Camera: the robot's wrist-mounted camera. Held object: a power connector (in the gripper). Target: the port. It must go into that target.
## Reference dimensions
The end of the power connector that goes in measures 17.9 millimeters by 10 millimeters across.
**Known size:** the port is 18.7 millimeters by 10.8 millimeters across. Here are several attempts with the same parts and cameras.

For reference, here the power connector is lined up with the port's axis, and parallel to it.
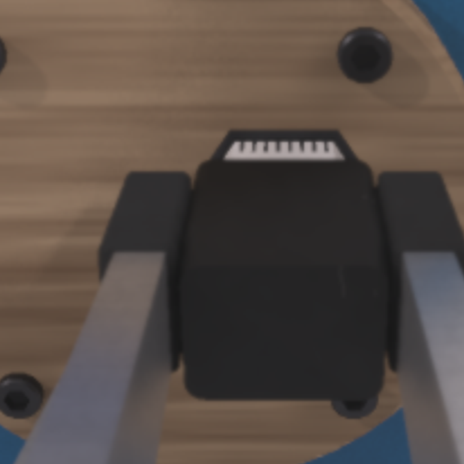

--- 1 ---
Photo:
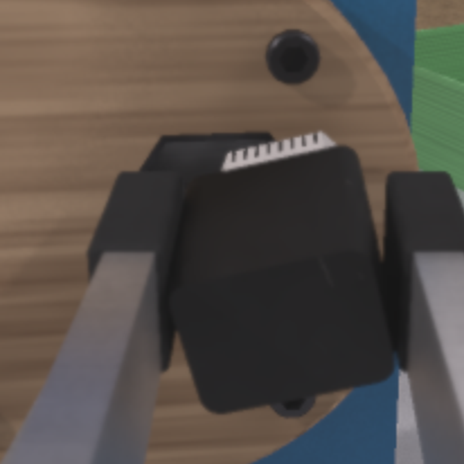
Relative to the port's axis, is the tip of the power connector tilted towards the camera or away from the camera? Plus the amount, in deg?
0°

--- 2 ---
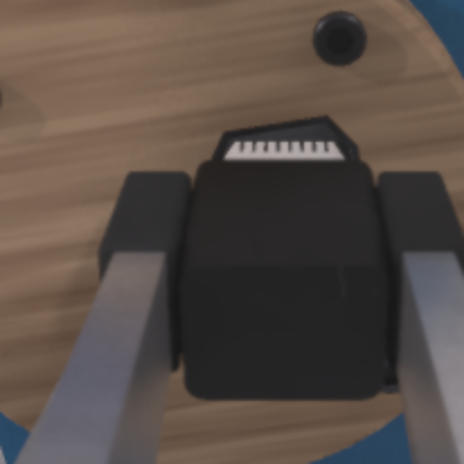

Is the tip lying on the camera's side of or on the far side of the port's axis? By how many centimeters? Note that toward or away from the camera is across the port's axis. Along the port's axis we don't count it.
Camera's side, 0.02 cm

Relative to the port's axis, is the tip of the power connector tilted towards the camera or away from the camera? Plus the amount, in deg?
0°

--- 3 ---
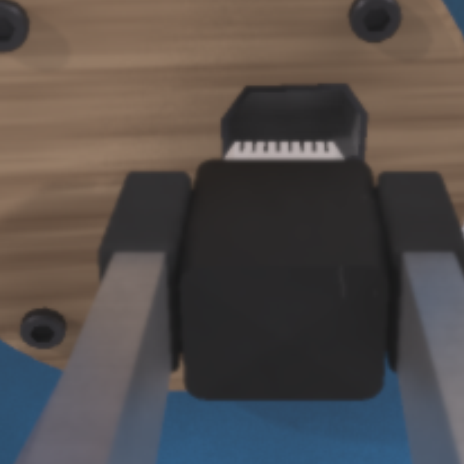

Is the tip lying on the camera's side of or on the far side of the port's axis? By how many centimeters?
Far side, 0.06 cm

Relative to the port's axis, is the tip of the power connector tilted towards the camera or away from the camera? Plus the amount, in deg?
Away, 11°

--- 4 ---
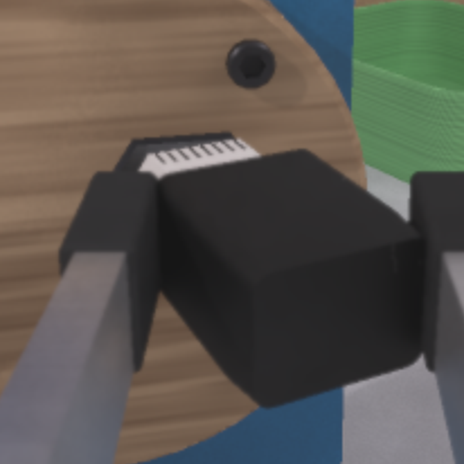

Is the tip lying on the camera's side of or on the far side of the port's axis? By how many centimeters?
Camera's side, 0.54 cm

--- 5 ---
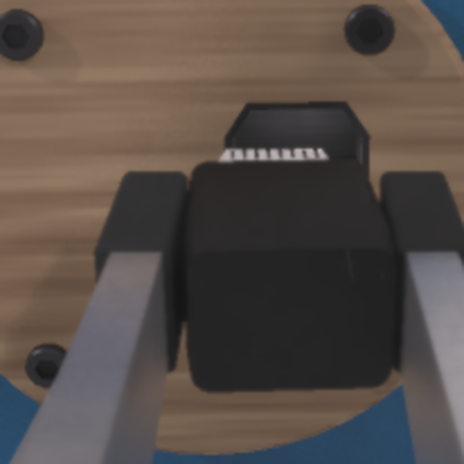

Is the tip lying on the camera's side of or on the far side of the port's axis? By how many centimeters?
Far side, 0.20 cm

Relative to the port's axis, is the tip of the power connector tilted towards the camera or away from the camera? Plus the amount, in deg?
Towards, 1°

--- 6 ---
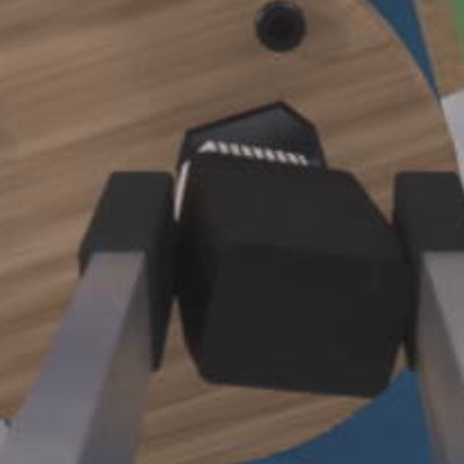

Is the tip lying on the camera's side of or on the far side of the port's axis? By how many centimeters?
Camera's side, 0.03 cm

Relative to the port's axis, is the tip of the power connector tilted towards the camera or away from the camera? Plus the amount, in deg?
Away, 2°

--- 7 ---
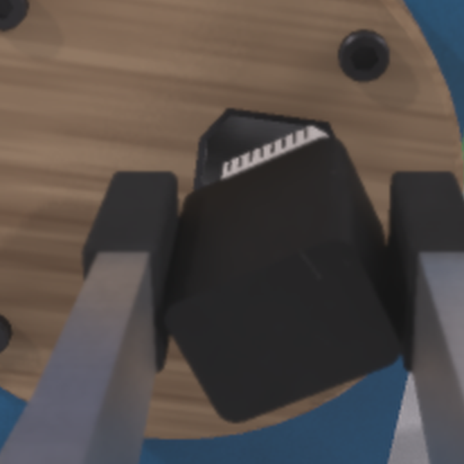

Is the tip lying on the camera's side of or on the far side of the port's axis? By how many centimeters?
Camera's side, 0.09 cm

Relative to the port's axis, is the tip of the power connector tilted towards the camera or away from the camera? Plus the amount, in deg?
0°
